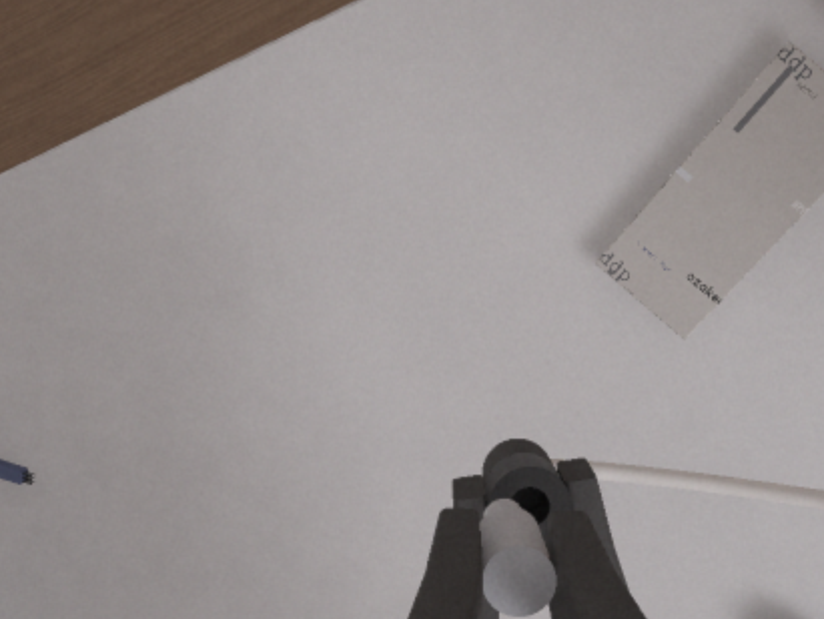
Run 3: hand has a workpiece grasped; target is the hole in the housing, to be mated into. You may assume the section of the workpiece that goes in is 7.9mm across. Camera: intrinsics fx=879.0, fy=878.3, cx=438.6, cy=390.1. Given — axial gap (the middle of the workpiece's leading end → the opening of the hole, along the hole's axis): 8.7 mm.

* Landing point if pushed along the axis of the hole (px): (500, 505)
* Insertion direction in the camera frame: [0.00, -0.14, 0.99]
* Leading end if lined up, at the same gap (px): (534, 518)
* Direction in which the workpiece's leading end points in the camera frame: [0.00, -0.14, 0.99]
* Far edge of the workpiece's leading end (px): (509, 536)
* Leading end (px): (503, 517)
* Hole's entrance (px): (529, 506)
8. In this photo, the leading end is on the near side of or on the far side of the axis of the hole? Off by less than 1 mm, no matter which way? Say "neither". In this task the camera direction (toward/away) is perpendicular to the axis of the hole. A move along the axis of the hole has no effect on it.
Near side
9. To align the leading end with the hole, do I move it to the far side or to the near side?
Far side
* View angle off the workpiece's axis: 16 deg
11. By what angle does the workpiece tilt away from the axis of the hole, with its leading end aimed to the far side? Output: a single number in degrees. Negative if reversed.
0
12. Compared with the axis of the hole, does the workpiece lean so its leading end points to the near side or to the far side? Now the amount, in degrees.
0 deg
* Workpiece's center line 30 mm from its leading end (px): (516, 569)
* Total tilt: 0 deg
